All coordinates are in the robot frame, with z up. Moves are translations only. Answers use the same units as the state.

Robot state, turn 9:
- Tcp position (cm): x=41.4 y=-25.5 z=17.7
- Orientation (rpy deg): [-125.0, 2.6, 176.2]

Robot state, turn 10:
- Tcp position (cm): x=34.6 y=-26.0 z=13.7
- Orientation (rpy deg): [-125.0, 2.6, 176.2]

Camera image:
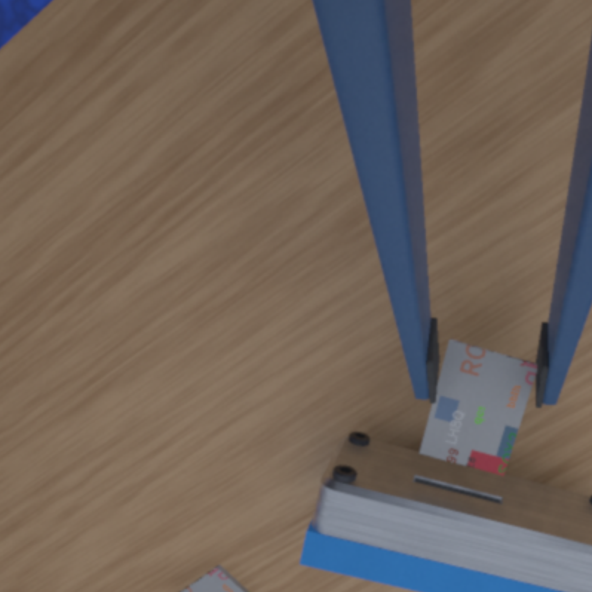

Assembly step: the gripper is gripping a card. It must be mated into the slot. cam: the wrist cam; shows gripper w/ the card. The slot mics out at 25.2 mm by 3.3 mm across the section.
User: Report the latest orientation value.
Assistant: [-125.0, 2.6, 176.2]
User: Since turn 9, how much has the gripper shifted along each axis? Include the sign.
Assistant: x=-6.8 y=-0.5 z=-4.0
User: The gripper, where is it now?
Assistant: x=34.6 y=-26.0 z=13.7
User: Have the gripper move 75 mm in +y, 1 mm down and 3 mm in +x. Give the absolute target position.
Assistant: x=34.9 y=-18.5 z=13.6
